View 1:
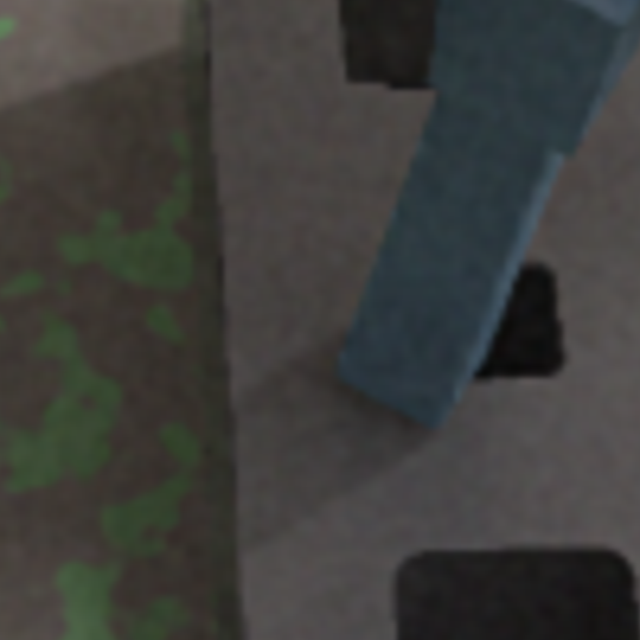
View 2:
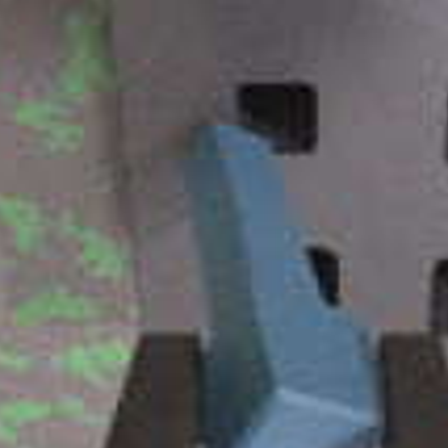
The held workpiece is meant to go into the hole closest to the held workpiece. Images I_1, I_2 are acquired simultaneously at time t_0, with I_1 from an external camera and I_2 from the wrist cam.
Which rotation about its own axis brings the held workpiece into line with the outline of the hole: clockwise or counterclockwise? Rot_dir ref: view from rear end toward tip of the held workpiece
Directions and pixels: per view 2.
Counterclockwise
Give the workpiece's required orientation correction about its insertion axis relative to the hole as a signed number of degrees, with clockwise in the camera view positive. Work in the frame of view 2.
-29°
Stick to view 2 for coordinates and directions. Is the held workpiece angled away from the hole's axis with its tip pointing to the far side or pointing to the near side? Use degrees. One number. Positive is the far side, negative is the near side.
1
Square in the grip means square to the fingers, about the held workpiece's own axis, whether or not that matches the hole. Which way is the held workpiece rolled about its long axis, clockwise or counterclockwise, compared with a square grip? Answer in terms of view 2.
Clockwise
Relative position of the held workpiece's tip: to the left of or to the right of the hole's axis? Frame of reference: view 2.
Left
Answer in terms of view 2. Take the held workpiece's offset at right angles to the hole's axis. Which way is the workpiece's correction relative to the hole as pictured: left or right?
Right
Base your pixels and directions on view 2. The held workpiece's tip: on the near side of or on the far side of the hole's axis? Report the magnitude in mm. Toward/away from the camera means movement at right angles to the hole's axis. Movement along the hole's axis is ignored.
Far side, 7.0 mm
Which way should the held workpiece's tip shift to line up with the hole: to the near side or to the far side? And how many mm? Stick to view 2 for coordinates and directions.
Near side, 7.0 mm
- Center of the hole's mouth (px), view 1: (489, 319)
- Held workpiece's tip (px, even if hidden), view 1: (408, 365)
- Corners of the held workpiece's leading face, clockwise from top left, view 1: (383, 304), (477, 354), (433, 427), (338, 376)
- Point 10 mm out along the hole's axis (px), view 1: (494, 261)
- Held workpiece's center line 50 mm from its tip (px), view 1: (525, 59)
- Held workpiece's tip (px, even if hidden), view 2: (226, 156)
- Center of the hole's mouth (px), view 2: (275, 120)
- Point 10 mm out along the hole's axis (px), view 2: (274, 150)
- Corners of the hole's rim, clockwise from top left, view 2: (233, 84), (316, 84), (315, 155), (236, 155)
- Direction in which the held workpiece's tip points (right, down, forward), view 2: [-0.18, -0.54, 0.82]
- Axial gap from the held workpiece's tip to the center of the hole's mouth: 1.5 mm
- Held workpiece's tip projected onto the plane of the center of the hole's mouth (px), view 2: (226, 151)
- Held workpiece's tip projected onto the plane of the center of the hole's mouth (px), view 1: (407, 374)
